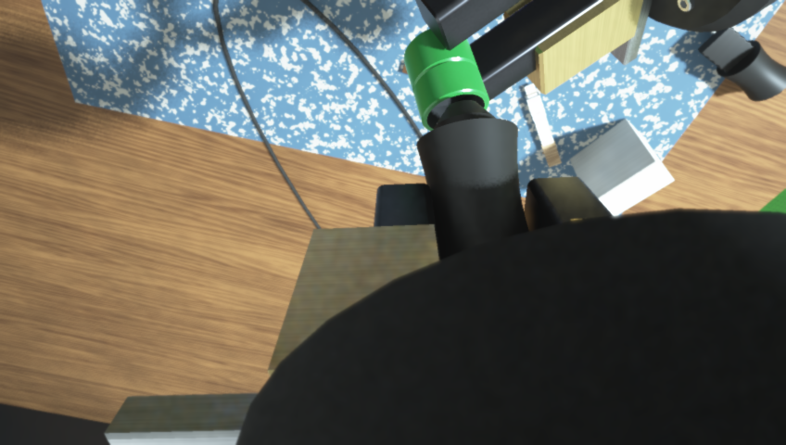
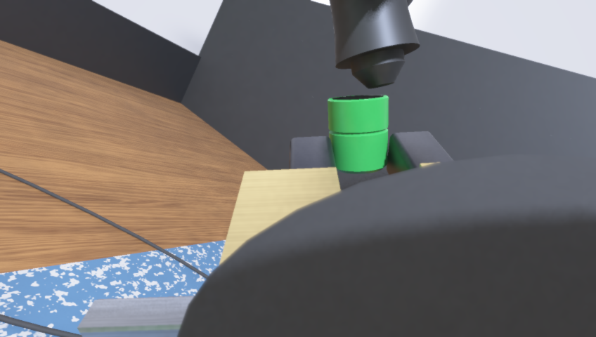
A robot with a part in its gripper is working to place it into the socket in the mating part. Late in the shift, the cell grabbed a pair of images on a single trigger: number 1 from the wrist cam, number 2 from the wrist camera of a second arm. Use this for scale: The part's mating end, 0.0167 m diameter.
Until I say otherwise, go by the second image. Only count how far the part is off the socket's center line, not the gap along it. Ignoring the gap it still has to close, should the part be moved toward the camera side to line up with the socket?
No

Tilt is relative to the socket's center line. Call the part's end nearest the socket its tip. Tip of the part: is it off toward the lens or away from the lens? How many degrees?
Toward the lens, 8°

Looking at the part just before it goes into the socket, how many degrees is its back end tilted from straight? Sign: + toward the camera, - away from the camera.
-8°

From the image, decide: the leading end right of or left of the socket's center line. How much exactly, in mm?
8 mm right

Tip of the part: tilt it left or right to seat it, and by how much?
Left by 9°
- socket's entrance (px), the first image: (455, 113)
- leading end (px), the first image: (461, 107)
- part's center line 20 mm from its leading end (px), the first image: (471, 179)
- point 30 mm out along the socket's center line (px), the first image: (486, 208)
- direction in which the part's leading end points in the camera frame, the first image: [-0.10, -0.98, 0.17]
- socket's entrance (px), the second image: (357, 97)
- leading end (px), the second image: (380, 85)
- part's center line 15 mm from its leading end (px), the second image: (373, 38)
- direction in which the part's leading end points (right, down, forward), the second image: [0.20, 0.97, 0.11]
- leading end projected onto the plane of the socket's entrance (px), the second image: (380, 96)
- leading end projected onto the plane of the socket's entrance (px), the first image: (458, 97)

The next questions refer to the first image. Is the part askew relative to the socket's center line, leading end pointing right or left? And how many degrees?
10° right
